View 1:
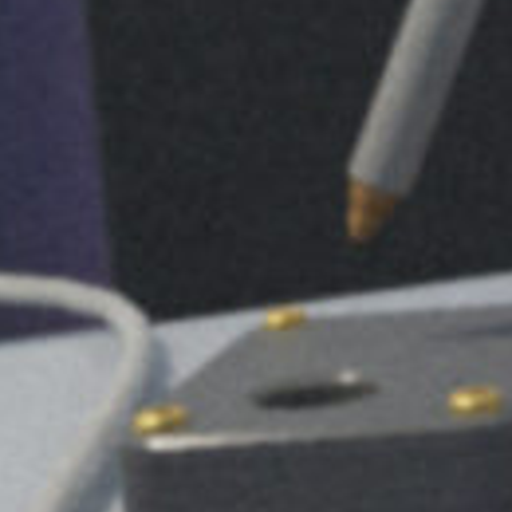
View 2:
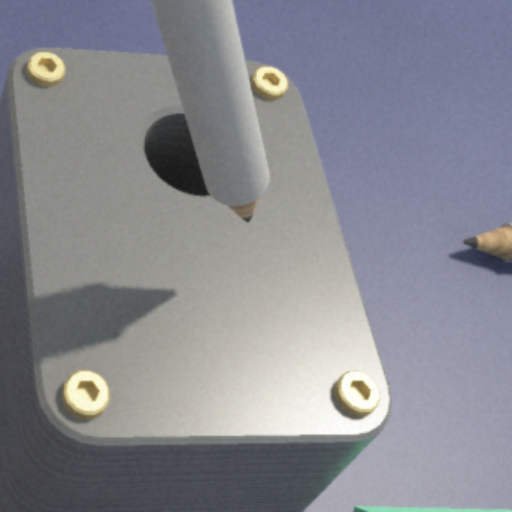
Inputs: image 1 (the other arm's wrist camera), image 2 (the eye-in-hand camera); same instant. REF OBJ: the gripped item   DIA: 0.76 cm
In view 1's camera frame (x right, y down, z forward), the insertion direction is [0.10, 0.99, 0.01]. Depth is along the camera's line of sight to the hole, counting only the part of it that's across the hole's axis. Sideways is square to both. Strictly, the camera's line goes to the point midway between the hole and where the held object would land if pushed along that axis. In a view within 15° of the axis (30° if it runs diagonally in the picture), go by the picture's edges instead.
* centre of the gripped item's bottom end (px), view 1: [352, 254]
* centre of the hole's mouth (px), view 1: [319, 390]
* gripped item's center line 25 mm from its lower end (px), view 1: [424, 60]
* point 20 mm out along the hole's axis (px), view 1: [300, 212]
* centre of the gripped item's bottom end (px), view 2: [247, 219]
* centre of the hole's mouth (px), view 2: [194, 149]
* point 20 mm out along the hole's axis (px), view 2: [240, 58]
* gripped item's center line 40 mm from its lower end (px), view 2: [194, 11]
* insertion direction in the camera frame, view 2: [-0.22, 0.67, 0.71]
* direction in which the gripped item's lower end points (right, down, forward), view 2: [0.24, 0.63, 0.74]
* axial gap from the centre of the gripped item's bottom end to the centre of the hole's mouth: 11.5 mm
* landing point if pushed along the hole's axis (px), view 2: [218, 268]
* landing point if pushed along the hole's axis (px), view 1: [362, 350]
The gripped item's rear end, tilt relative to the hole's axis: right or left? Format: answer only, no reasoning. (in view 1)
right
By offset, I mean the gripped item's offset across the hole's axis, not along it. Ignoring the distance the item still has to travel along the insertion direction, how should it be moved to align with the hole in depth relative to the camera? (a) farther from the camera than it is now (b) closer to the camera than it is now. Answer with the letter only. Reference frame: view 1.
b
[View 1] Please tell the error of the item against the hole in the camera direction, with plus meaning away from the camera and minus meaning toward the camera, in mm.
+18.2 mm
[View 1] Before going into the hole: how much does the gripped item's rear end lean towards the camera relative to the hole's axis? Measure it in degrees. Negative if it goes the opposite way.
8
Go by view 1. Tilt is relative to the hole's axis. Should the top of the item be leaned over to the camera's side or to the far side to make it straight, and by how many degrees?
To the far side, 8 degrees.
